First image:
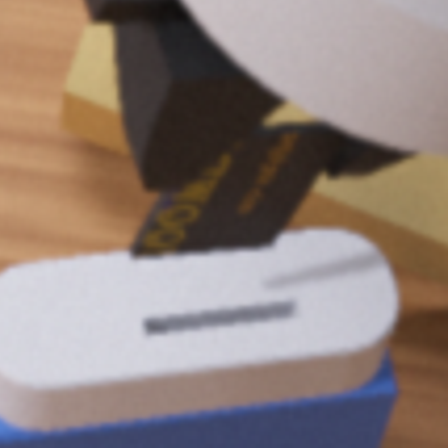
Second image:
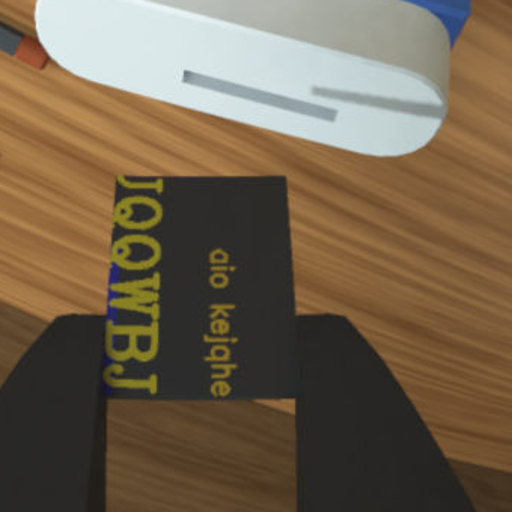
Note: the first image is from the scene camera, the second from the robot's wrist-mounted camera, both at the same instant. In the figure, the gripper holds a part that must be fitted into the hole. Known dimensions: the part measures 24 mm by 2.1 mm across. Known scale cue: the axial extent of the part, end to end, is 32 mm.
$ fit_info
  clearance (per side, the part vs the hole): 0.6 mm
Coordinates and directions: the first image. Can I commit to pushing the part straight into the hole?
No. Swing the part's tail end 13° left and 6° closer to the camera, pivoting on its leading end. Twist it 6° clockwise, as seen from its tail end. Shift the part 5.4 mm right. Then slide it straight in.
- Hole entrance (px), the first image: (221, 317)
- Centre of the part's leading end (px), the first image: (200, 250)
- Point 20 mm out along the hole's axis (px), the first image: (236, 252)
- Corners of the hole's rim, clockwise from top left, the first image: (141, 318), (297, 299), (301, 317), (145, 336)
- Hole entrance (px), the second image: (259, 96)
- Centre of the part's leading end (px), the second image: (201, 179)
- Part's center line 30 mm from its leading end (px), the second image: (201, 383)
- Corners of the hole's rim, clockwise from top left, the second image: (184, 69), (339, 110), (334, 122), (182, 82)
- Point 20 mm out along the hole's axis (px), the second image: (231, 203)
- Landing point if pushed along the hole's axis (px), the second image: (230, 80)
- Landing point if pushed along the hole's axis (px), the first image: (187, 310)
